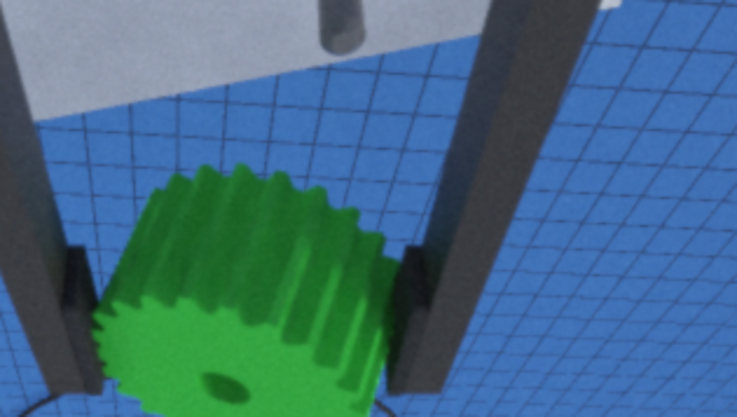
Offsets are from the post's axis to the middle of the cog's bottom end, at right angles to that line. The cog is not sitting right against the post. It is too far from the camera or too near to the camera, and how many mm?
Too far from the camera, by 4.9 mm.

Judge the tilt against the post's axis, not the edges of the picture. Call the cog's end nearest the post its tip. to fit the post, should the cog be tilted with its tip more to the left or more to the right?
left

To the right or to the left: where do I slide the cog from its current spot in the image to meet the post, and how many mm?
To the right, 13.0 mm

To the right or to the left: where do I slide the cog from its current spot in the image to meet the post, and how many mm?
To the right, 13.0 mm

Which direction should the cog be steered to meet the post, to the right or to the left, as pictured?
It should be steered to the right.
